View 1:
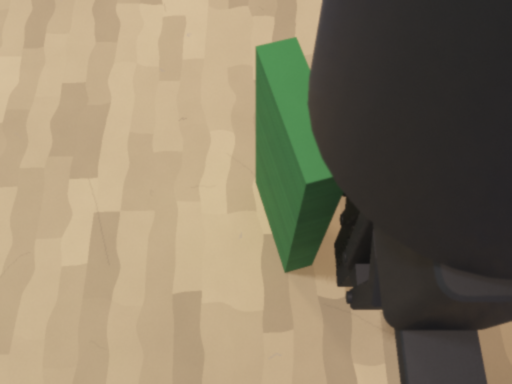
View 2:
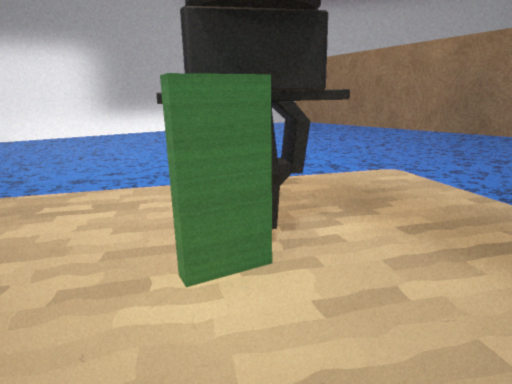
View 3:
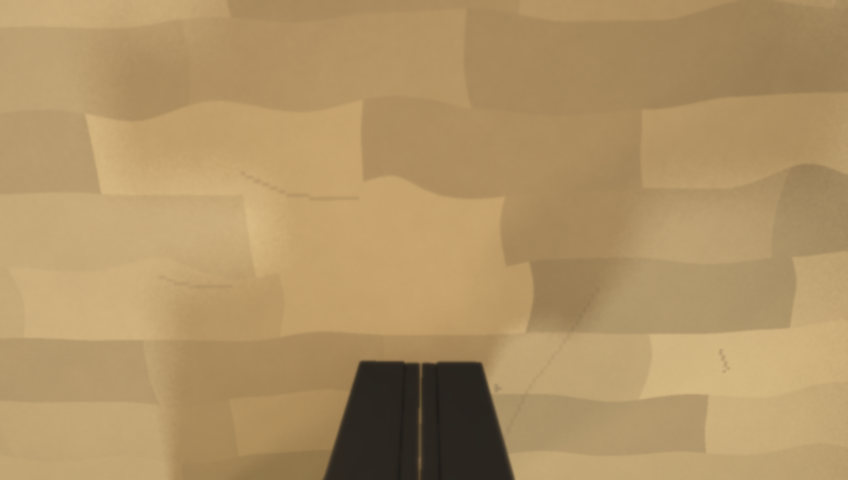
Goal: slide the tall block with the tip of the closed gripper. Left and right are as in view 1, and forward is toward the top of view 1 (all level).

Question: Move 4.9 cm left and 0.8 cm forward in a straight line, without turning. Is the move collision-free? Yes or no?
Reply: No
